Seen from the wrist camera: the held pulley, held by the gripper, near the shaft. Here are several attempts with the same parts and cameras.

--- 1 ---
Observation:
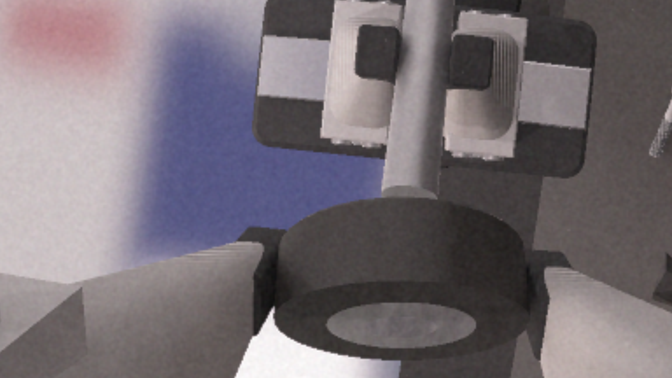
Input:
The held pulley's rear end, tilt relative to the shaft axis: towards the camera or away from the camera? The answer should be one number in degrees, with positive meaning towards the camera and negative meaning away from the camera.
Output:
+6
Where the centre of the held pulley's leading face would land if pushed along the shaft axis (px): (409, 181)
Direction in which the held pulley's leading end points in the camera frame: [0.00, -0.85, 0.52]

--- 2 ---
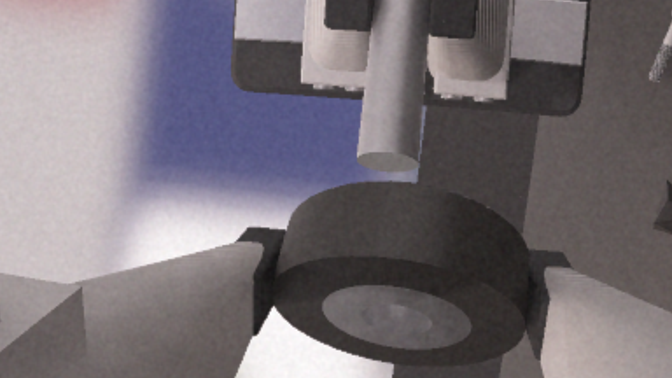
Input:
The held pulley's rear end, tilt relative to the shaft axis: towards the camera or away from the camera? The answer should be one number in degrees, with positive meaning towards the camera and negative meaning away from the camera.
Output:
+18
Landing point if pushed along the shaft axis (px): (414, 172)
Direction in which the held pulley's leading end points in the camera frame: [0.14, -0.79, 0.59]

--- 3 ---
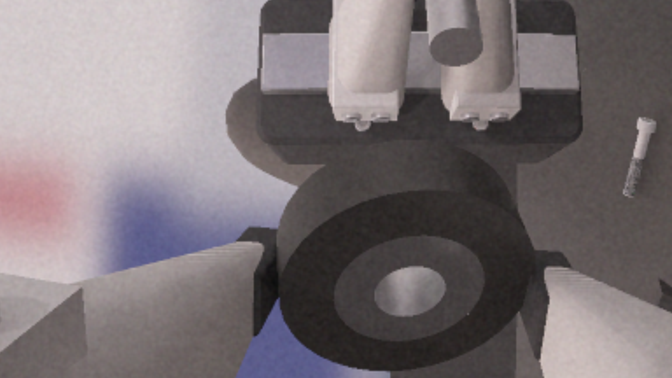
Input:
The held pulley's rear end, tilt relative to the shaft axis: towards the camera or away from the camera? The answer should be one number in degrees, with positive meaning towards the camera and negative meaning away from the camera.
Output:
+16
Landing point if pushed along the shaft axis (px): (393, 81)
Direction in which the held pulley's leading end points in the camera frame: [-0.16, -0.59, 0.80]

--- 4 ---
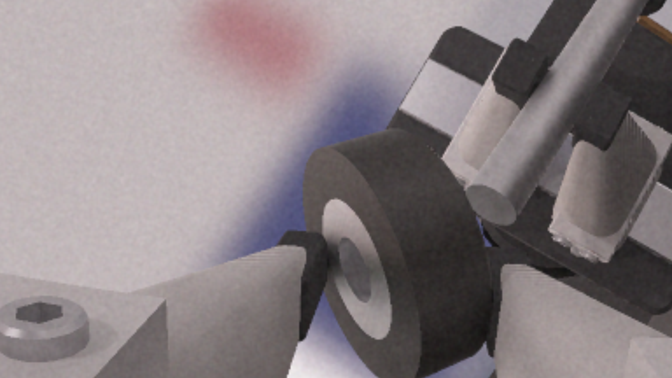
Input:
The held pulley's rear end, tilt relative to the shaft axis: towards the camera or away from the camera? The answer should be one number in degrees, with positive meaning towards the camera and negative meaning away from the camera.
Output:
+6
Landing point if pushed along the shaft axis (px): (465, 187)
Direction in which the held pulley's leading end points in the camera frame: [0.86, -0.26, 0.44]
